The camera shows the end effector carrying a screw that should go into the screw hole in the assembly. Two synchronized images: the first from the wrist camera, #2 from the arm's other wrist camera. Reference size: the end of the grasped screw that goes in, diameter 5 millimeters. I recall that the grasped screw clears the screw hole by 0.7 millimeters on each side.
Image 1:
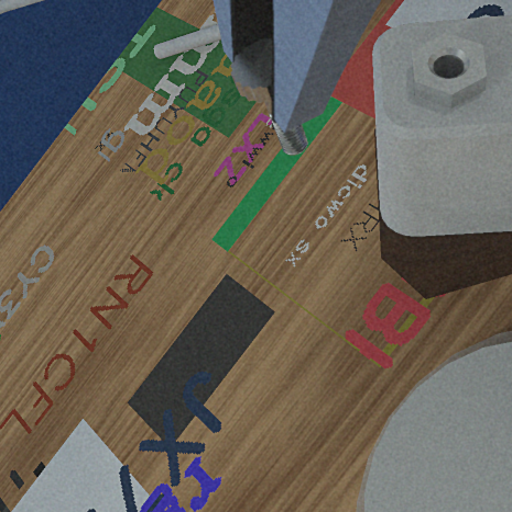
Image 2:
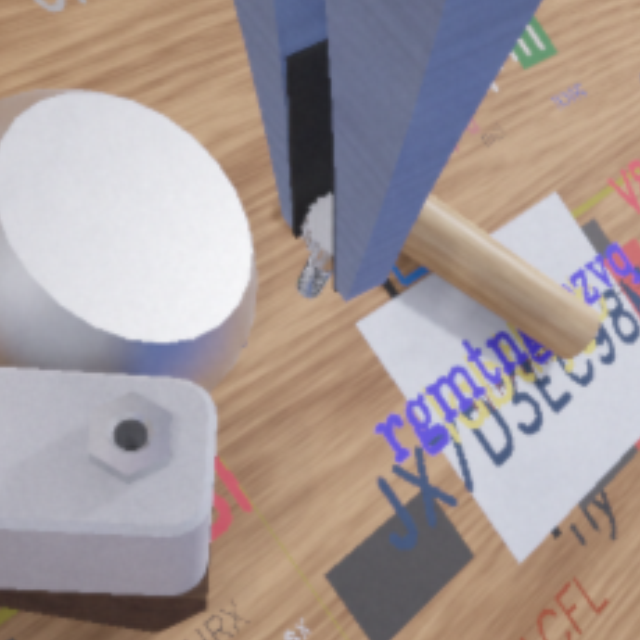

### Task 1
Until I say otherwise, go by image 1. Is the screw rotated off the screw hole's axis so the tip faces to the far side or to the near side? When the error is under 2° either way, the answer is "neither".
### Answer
near side
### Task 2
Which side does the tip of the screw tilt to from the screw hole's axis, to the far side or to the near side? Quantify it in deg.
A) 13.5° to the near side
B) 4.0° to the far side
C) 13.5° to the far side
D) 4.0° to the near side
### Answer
D
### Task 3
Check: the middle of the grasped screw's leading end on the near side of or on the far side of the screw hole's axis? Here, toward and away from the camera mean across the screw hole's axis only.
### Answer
near side
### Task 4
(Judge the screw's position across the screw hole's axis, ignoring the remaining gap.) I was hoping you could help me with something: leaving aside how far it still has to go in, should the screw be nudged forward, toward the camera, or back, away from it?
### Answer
back
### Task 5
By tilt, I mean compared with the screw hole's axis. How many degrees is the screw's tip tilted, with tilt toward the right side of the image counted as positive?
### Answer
8.5°
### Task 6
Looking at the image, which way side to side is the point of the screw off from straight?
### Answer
Right
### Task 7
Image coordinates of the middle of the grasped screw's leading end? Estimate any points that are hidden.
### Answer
(295, 145)
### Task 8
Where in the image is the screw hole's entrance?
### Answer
(448, 62)
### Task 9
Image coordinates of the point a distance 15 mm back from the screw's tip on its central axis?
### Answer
(274, 90)
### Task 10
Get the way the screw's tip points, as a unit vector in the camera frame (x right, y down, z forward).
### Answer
[0.27, 0.54, 0.80]
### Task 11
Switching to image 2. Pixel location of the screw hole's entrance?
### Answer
(130, 432)
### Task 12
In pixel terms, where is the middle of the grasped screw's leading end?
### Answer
(308, 287)
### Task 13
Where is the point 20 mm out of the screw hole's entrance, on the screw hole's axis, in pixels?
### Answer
(125, 380)
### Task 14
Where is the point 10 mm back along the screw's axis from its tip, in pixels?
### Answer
(323, 260)
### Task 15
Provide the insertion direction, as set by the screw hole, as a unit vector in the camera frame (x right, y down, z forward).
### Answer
[-0.11, 0.39, 0.91]
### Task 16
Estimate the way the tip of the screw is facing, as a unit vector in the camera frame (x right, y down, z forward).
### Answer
[-0.26, 0.31, 0.92]
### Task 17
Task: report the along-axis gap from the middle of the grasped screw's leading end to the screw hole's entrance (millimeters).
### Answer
10.2 mm
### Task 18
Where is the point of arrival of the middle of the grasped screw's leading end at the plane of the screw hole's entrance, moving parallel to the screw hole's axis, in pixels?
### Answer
(302, 316)
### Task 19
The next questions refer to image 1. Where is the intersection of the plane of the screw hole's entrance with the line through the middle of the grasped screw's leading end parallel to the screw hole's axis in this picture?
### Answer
(300, 177)
